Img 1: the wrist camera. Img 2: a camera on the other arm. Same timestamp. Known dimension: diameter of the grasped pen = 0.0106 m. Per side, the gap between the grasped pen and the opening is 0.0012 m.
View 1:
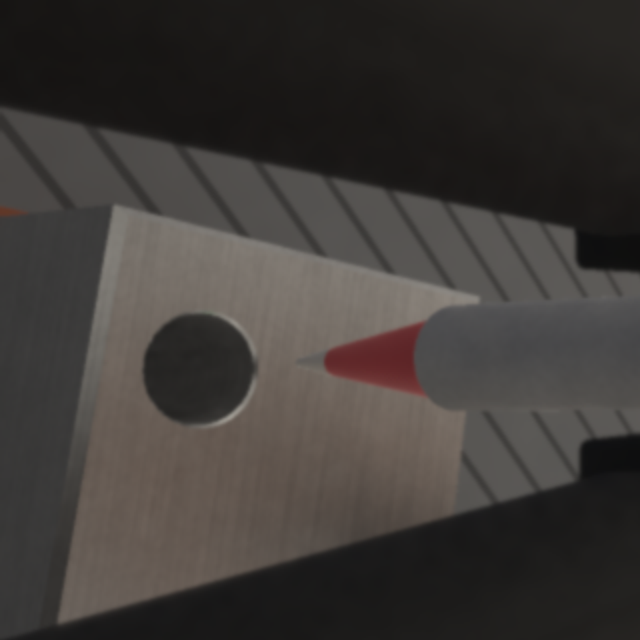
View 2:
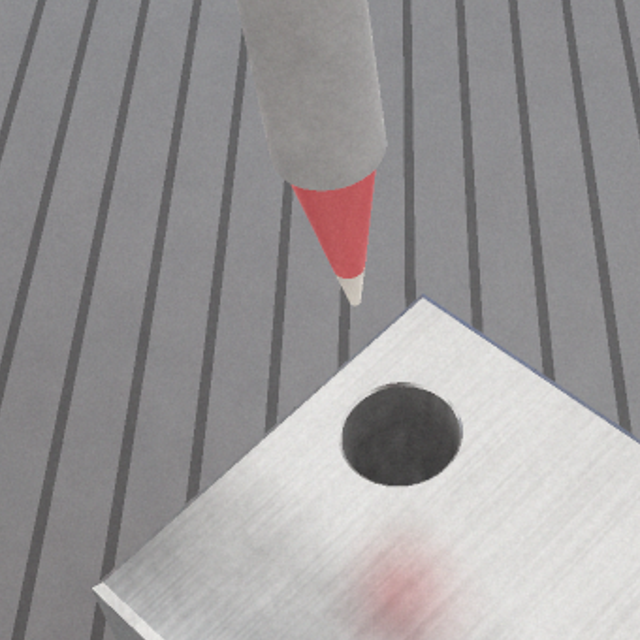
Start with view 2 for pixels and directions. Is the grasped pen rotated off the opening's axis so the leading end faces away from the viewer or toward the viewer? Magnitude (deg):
0 degrees
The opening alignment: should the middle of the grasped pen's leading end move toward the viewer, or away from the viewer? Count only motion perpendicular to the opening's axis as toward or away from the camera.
toward
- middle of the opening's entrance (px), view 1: (202, 369)
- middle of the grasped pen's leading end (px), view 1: (299, 362)
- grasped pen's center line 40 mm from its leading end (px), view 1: (599, 353)
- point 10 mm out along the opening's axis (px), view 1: (263, 367)
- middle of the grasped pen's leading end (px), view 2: (355, 301)
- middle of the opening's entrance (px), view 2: (400, 433)
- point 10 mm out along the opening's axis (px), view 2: (391, 379)
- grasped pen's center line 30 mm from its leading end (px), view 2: (317, 85)
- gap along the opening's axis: 20 mm
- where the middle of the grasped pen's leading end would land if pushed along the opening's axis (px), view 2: (375, 417)
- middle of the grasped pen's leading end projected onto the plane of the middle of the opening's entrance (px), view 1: (172, 366)
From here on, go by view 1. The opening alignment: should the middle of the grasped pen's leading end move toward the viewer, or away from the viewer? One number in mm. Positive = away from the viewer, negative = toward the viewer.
3
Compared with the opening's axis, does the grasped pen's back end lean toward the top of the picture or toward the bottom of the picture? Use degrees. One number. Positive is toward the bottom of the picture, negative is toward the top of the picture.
0
